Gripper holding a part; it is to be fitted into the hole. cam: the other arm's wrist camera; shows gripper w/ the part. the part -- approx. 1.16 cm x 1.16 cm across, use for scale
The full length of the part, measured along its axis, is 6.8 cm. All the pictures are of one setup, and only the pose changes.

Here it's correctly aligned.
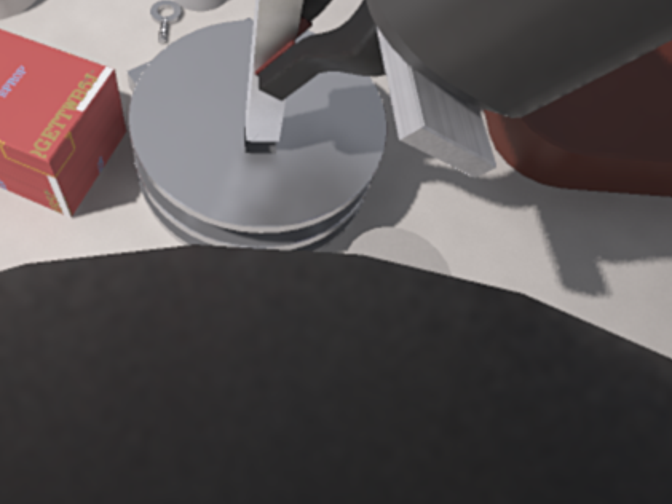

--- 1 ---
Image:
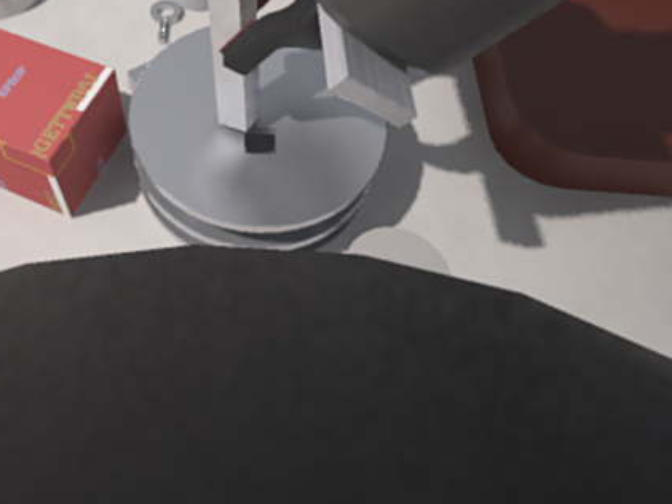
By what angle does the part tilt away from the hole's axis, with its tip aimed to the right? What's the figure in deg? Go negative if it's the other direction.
6.5

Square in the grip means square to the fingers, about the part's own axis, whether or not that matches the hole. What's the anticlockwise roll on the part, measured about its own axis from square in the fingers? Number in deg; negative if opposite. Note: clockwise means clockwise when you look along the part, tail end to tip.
-28.4

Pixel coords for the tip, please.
[239, 118]

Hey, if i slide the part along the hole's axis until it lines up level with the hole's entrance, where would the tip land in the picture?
[239, 122]

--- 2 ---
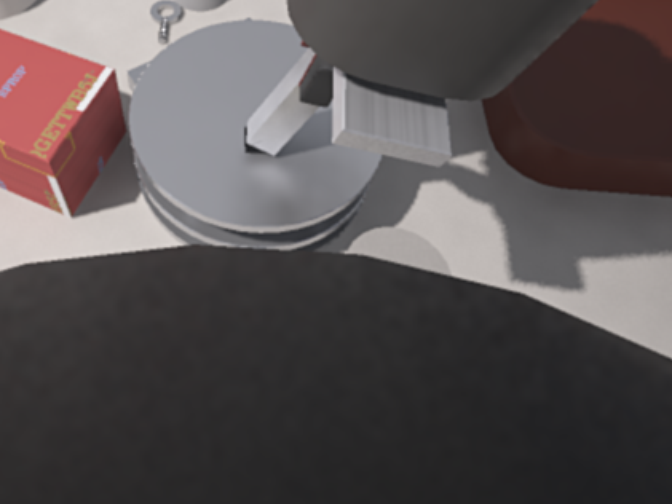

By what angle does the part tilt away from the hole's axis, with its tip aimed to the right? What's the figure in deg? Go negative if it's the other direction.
-26.9

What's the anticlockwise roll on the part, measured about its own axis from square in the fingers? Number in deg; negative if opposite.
-4.7

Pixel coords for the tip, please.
[260, 137]

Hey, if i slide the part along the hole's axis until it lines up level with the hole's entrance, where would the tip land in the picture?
[260, 144]

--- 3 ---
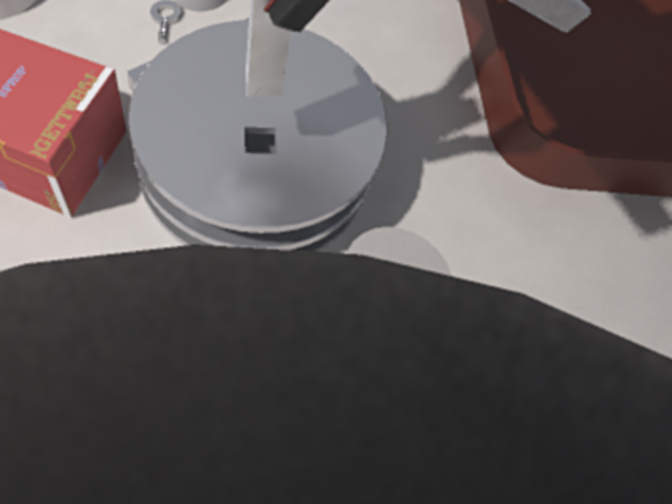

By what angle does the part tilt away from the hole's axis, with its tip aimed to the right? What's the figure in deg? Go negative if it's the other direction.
1.0

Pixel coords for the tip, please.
[263, 84]

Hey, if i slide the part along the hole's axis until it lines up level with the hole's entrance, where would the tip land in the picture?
[257, 136]

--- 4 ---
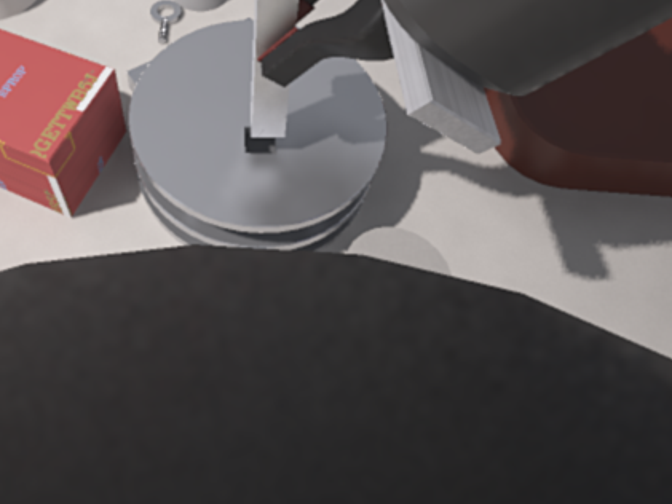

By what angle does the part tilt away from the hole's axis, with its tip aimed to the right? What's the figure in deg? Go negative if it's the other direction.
2.6

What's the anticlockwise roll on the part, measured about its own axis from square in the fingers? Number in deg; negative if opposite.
0.1

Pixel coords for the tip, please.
[267, 125]

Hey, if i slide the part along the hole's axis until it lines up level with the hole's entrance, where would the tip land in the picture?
[265, 140]

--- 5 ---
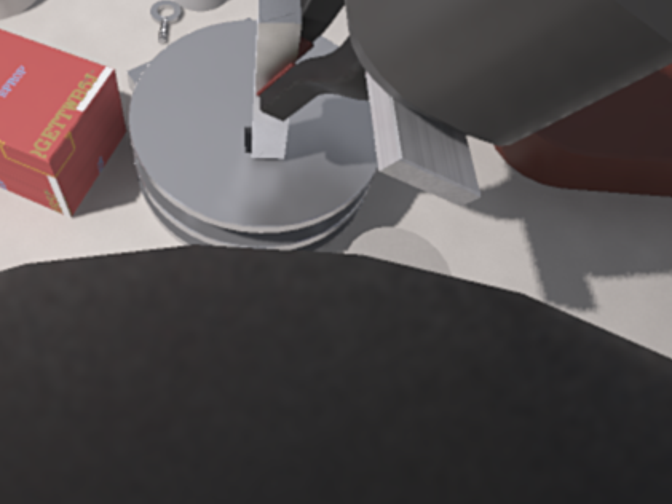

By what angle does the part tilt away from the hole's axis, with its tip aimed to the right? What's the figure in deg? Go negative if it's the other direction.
1.8

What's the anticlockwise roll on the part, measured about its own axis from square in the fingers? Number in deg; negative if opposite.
0.0

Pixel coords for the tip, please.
[267, 144]

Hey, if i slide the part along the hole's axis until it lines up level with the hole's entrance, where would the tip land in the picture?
[267, 147]

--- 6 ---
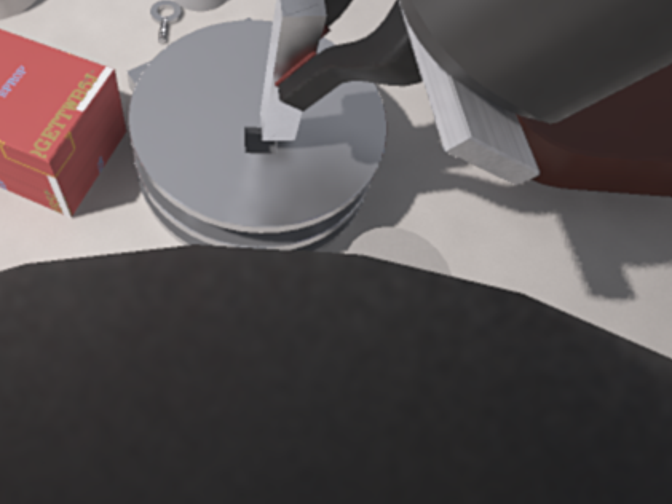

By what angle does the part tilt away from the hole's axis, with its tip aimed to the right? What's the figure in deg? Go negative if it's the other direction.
-0.8

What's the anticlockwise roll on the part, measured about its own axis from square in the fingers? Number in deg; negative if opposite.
0.0

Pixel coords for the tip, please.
[277, 126]

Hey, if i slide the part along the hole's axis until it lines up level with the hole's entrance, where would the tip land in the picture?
[275, 138]
